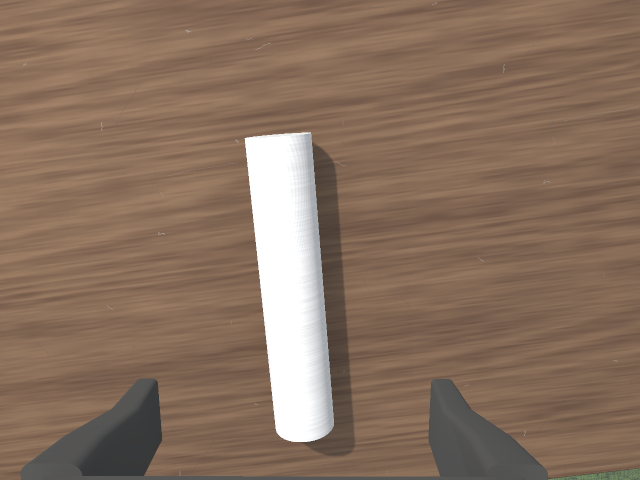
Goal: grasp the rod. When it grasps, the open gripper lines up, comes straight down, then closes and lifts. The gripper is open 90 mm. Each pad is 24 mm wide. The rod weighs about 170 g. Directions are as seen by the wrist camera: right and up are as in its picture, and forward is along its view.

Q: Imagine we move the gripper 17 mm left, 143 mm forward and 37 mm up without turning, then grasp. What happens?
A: It's held firmly, and lifts cleanly.
